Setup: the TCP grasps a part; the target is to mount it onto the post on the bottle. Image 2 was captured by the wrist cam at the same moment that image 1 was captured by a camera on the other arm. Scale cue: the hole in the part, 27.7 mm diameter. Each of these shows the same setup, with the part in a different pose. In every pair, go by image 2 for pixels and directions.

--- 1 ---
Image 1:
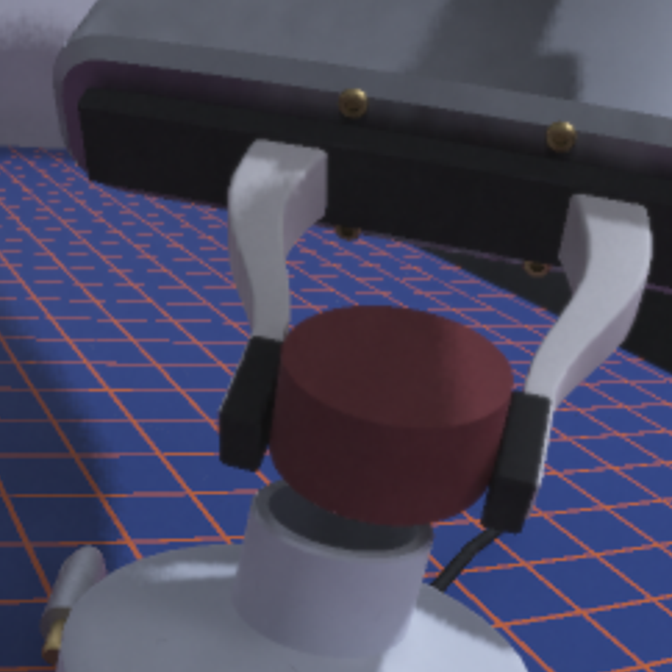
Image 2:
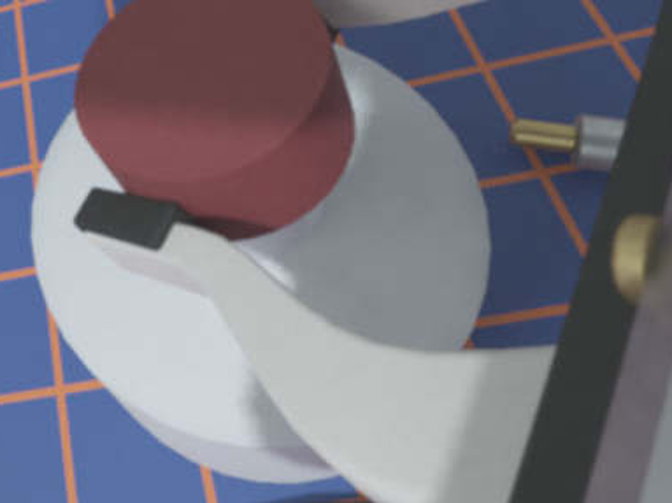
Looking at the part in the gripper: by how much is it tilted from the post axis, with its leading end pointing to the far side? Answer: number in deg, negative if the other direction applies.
-7

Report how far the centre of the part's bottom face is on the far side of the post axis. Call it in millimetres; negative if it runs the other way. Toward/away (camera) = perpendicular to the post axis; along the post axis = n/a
-3.8

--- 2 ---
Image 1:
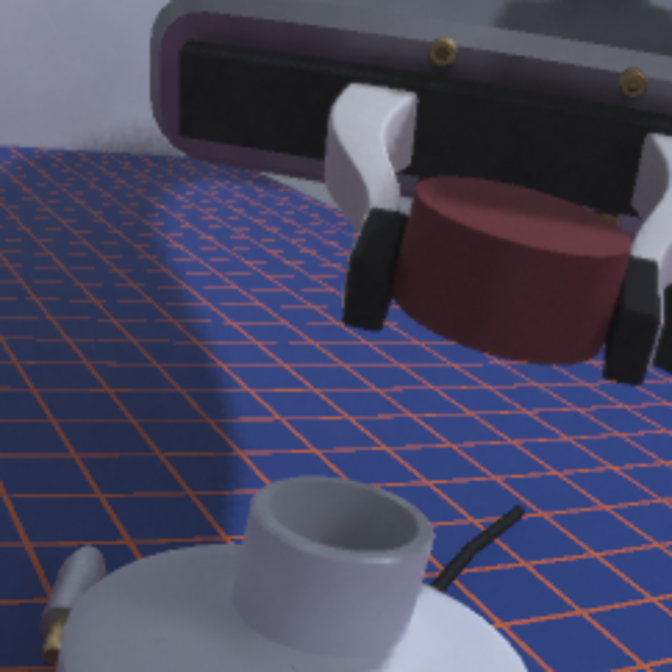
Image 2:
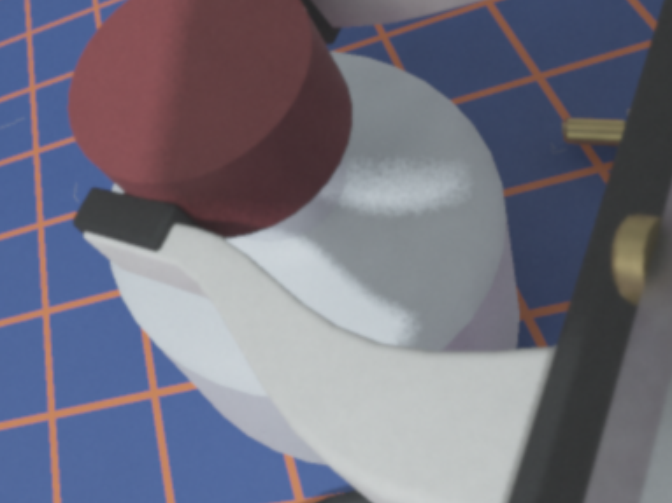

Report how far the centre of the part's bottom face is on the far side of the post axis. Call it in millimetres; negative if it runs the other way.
-19.0

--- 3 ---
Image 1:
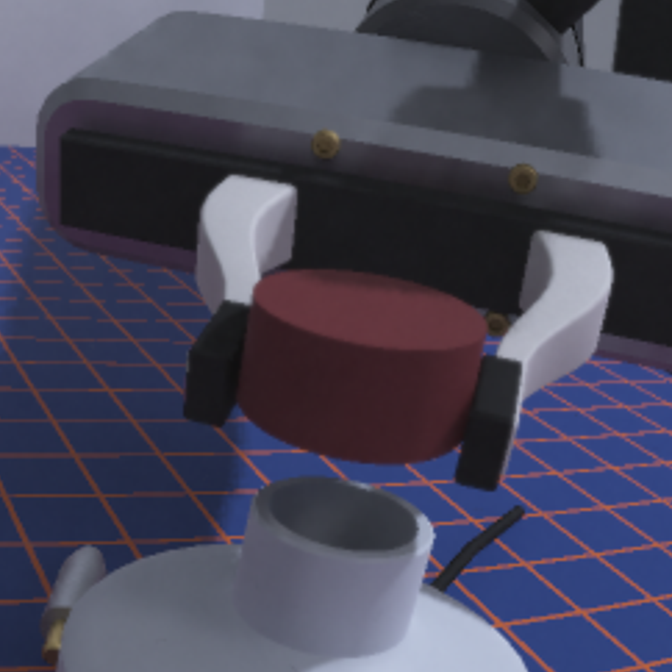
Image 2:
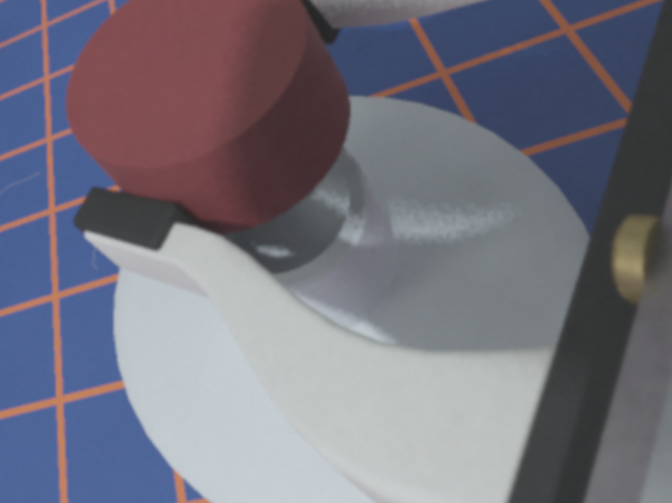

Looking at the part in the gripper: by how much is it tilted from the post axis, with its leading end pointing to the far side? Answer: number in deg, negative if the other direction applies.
-2

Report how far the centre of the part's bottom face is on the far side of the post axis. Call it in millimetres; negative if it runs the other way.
2.1
